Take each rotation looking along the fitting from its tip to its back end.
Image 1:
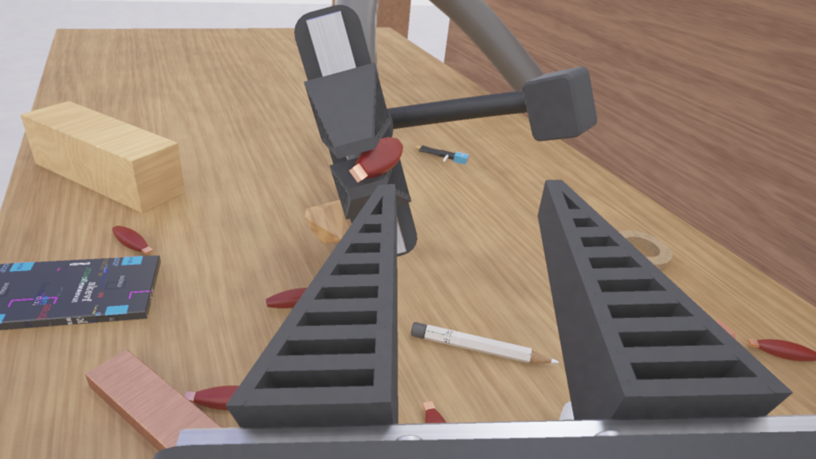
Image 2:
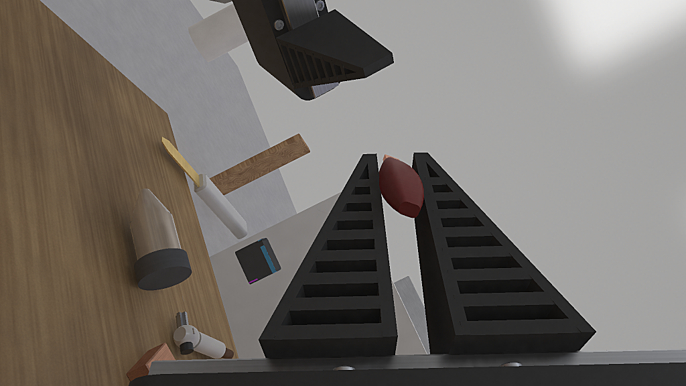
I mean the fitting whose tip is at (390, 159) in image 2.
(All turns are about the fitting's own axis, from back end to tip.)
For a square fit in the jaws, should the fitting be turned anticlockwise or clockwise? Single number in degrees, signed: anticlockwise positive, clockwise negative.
-22.3

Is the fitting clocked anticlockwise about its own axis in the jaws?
yes
